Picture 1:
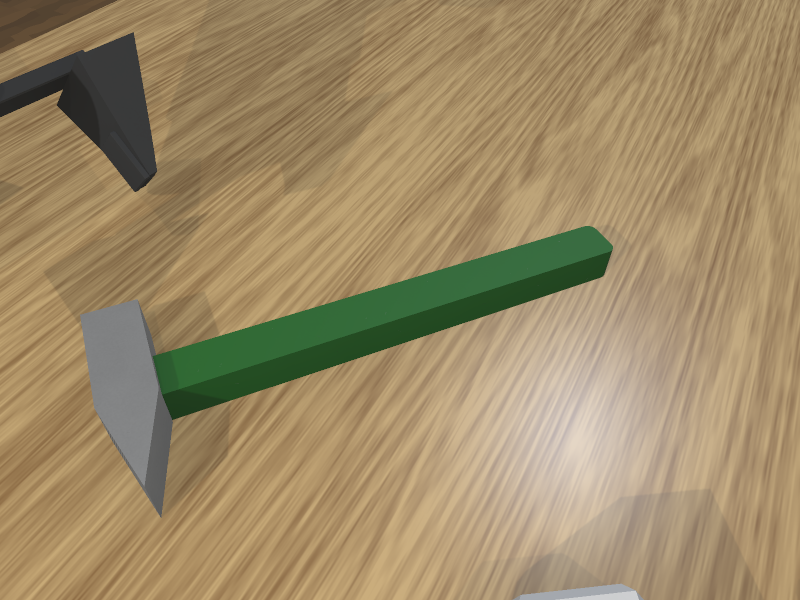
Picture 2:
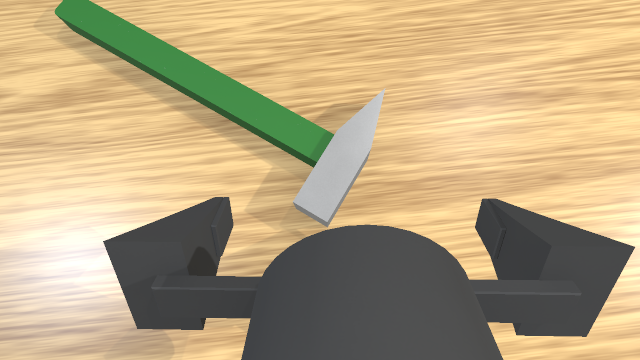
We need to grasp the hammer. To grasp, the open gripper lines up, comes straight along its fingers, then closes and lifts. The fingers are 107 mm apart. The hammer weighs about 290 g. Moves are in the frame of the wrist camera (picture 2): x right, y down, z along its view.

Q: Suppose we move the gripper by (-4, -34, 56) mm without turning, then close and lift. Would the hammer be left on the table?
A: Yes.

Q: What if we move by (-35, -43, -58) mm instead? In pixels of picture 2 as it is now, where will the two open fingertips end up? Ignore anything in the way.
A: (60, 75) and (441, 74)

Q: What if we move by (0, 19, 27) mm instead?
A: (244, 243) and (455, 245)

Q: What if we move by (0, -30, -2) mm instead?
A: (229, 141) and (479, 141)

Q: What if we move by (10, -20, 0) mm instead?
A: (254, 166) and (500, 167)

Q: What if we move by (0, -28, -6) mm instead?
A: (228, 147) and (483, 148)

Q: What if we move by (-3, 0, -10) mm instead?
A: (219, 213) and (481, 215)

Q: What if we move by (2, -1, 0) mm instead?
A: (235, 209) and (481, 211)
